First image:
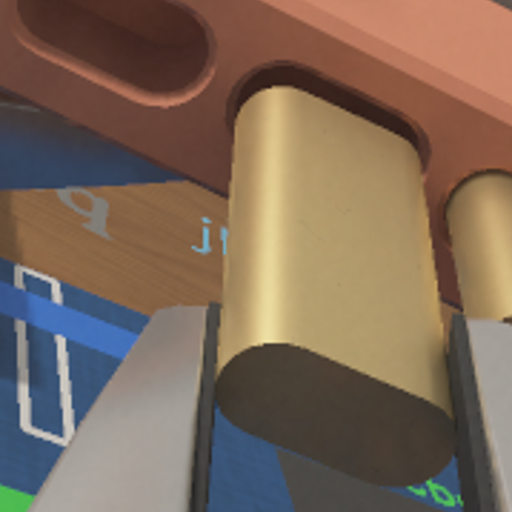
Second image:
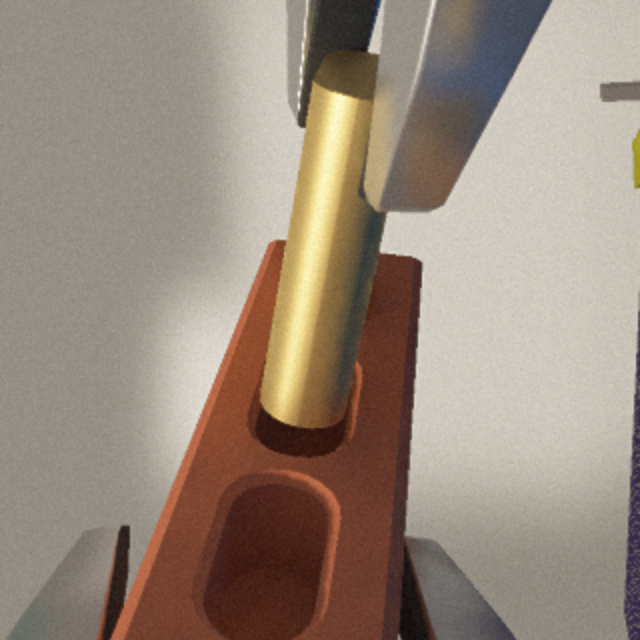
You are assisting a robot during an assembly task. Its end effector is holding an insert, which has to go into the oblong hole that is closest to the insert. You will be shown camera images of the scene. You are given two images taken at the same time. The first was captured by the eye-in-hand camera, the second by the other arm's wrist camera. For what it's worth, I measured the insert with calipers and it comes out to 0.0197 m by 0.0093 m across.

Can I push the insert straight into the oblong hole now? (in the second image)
Not yet. Swing the insert's back end 5 degrees left and 2 degrees closer to the camera, pivoting on its leading end. Then slide it straight in.
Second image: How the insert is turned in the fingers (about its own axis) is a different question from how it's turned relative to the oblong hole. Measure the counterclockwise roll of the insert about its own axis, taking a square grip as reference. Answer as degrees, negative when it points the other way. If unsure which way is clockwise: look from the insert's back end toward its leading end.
-25
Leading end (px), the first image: (328,148)
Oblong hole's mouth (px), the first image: (329,136)
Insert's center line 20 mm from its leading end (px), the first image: (333,283)
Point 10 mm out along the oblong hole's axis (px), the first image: (330,187)
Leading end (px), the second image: (309,377)
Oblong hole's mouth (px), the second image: (306,395)
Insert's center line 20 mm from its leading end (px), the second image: (340,214)
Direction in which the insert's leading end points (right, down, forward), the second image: [-0.14, 0.91, 0.38]
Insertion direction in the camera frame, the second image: [-0.05, 0.91, 0.42]
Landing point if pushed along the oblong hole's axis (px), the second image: (307,395)
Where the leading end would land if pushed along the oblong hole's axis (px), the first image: (328,136)
